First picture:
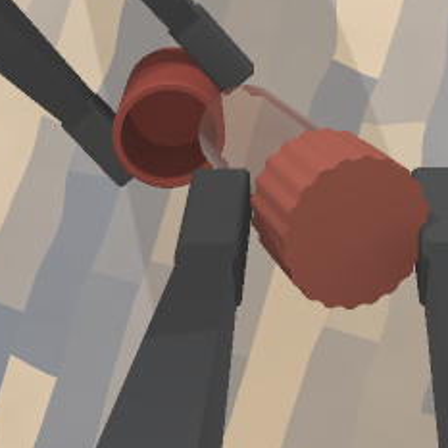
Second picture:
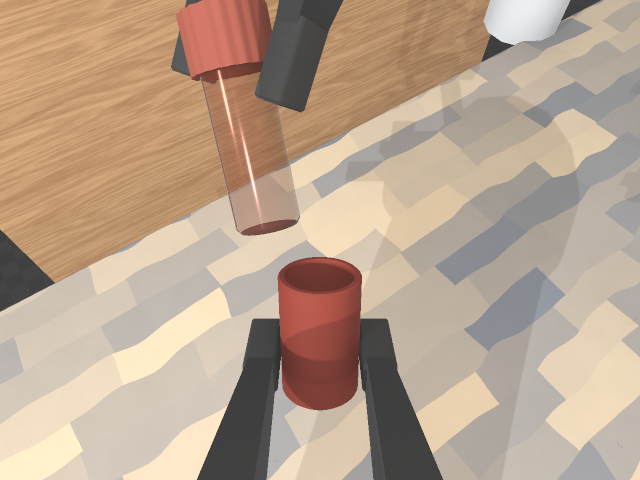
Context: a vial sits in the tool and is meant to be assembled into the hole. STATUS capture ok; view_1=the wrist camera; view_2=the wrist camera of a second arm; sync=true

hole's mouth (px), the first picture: [169, 135]
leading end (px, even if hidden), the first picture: [242, 128]
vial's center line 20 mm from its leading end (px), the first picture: [289, 170]
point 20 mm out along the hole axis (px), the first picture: [164, 180]
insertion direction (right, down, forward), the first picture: [-0.16, -0.18, 0.97]
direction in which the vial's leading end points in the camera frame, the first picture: [-0.39, -0.17, 0.90]
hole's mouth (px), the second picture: [319, 274]
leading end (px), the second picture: [269, 227]
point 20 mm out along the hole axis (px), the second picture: [319, 176]
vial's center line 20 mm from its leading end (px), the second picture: [247, 126]
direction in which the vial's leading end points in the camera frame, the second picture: [0.18, 0.95, 0.24]
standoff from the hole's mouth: 8.3 mm
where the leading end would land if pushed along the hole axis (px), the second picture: [271, 264]
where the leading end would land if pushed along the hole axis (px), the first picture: [239, 112]
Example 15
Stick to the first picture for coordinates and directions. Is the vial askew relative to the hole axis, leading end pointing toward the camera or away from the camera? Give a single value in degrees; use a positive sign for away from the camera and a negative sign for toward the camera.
0
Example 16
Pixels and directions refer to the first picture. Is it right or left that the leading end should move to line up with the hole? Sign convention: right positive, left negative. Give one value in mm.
-10.6
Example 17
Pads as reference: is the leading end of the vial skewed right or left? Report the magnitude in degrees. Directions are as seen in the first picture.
left, 22 deg
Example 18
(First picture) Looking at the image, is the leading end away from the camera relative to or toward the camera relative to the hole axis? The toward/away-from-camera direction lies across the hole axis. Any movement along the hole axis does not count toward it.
toward
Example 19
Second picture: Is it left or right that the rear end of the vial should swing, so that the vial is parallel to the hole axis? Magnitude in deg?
right, 10 deg
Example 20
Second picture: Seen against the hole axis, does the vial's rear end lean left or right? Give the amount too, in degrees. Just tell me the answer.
left, 10 deg
